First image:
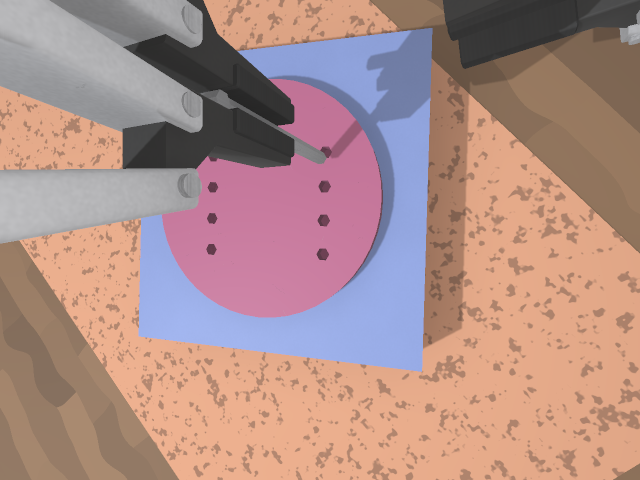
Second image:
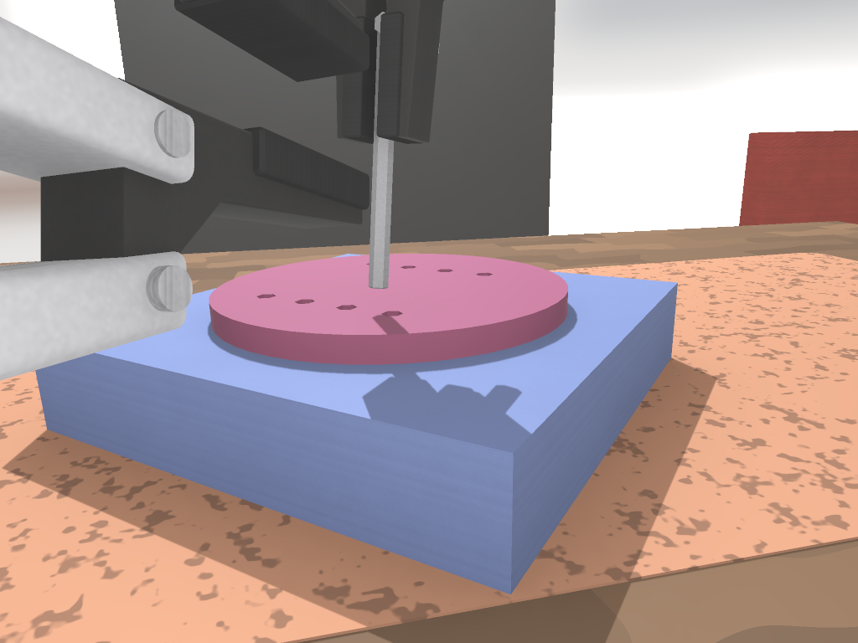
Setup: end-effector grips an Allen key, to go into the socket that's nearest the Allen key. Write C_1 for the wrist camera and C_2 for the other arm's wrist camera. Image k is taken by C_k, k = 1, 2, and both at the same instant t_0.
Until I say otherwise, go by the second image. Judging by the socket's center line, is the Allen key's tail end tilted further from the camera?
yes
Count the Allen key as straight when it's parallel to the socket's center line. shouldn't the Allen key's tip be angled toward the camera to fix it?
no
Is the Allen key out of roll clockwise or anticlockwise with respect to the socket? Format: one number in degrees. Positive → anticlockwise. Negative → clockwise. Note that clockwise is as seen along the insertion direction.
2
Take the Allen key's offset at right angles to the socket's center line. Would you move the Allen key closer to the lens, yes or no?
Yes
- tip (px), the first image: (321, 158)
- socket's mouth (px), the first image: (325, 152)
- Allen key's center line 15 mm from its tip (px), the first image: (305, 150)
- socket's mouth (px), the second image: (392, 313)
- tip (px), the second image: (378, 288)
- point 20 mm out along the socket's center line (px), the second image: (389, 237)
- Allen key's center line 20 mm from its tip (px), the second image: (381, 210)
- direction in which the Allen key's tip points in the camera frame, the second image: [-0.05, 0.99, 0.16]
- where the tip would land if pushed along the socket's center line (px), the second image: (379, 311)
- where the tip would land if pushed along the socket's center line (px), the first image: (325, 161)
